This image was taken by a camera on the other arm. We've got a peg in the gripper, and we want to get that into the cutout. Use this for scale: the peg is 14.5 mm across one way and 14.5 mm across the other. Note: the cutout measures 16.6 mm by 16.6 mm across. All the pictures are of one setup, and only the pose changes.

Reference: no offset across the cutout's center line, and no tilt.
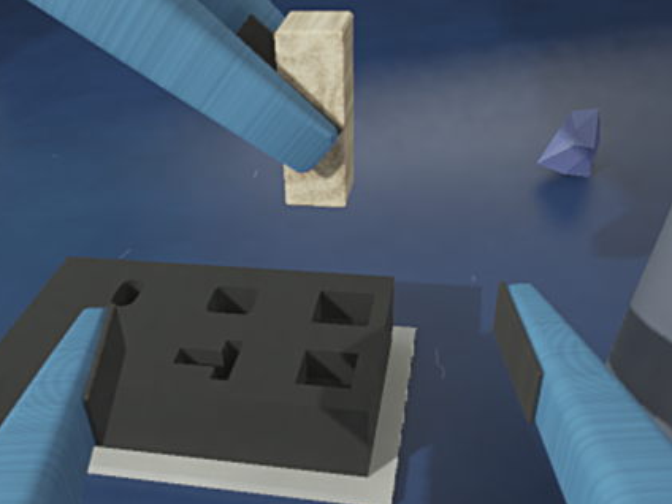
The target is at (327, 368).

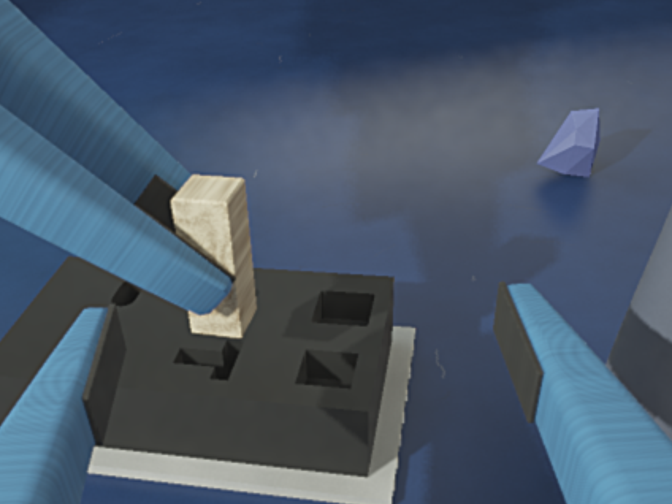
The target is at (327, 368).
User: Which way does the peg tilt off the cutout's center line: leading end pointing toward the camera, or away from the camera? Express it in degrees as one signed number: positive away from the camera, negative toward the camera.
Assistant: -1

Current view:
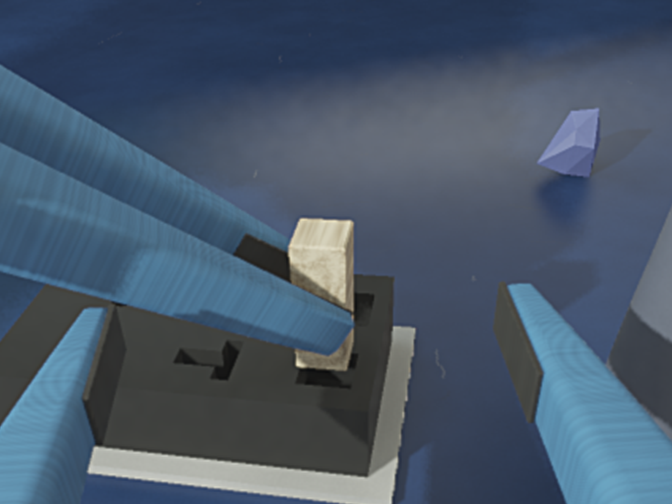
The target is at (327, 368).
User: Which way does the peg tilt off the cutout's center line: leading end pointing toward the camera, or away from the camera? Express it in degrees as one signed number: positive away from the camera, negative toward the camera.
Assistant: 0

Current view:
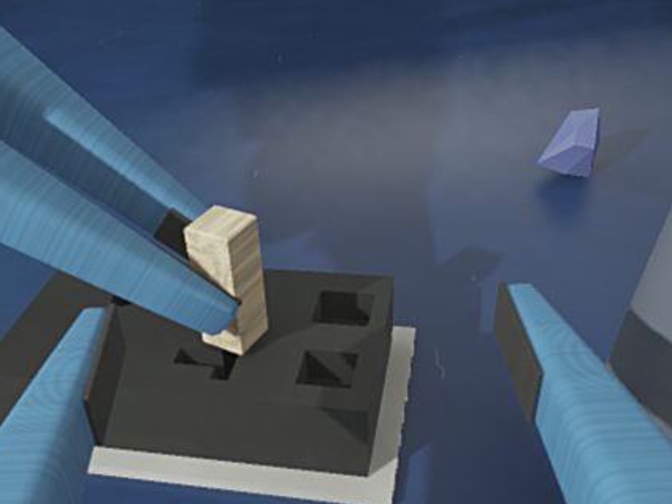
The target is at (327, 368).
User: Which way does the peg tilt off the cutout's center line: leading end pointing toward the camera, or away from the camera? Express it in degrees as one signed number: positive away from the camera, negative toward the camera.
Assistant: 1

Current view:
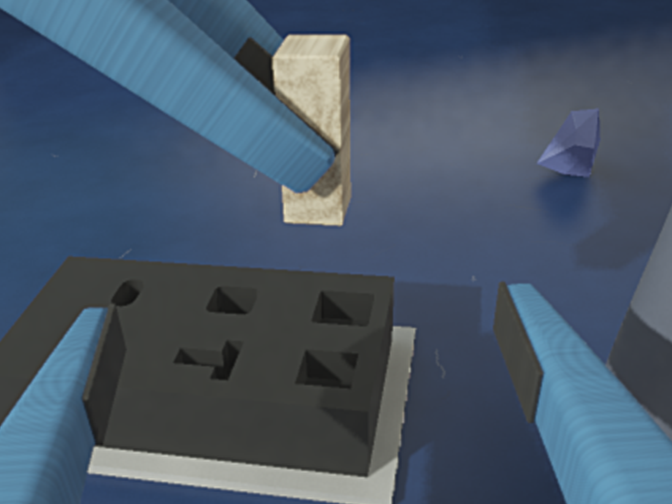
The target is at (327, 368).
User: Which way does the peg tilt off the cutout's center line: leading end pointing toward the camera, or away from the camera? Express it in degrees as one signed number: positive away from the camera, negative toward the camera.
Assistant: 0

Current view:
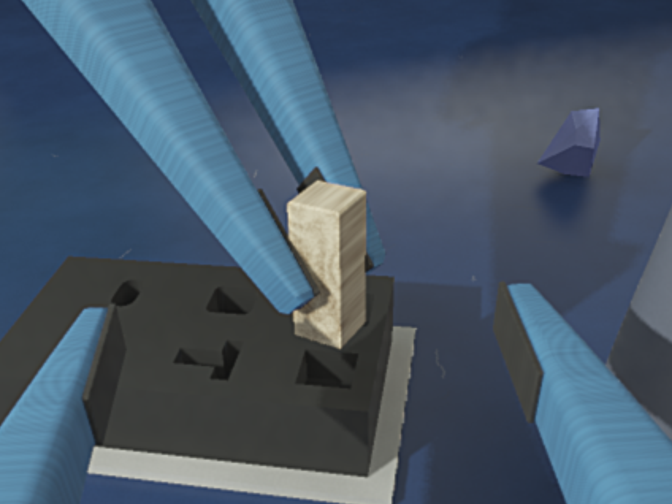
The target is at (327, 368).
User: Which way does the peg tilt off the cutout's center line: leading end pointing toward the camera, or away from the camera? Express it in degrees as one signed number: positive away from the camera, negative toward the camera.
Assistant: -2

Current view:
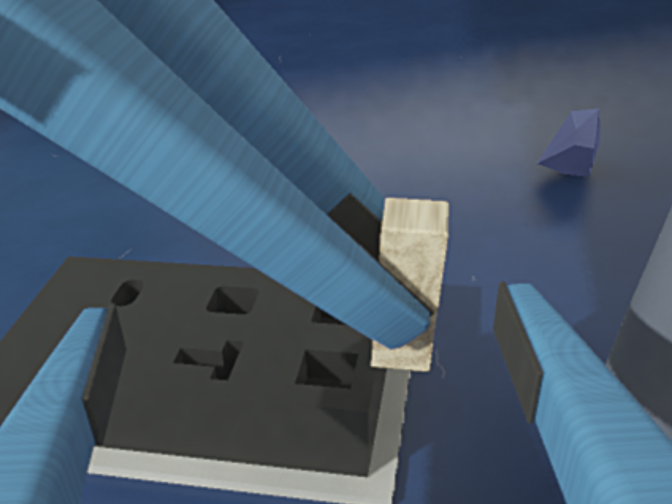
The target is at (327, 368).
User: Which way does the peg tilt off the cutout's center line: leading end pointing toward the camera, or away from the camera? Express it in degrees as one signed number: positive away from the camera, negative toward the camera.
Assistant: 1
